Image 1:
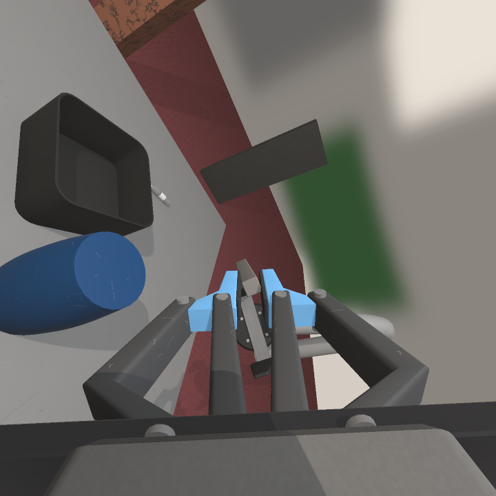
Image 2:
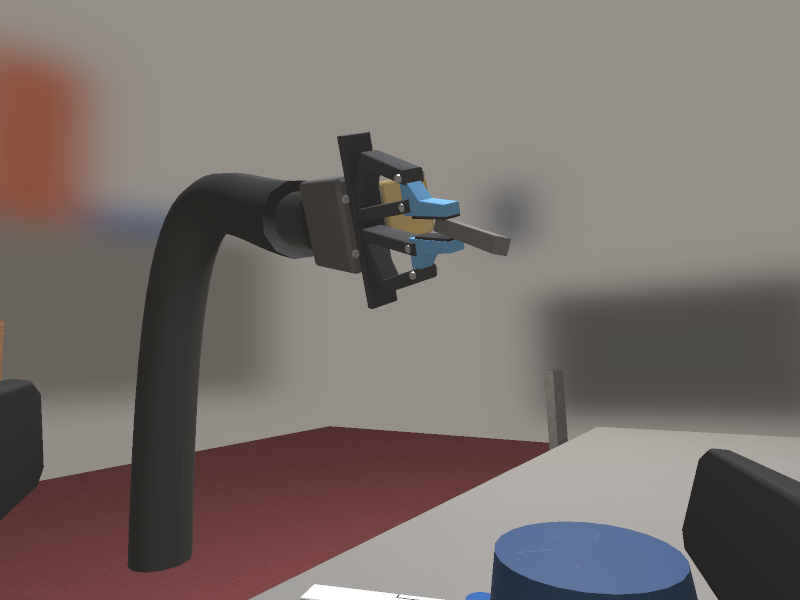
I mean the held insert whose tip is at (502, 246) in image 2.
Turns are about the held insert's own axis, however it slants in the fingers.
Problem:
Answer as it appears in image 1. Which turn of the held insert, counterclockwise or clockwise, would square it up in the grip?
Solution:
clockwise

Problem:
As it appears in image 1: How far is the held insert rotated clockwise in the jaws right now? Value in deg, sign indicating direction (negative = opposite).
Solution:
-20
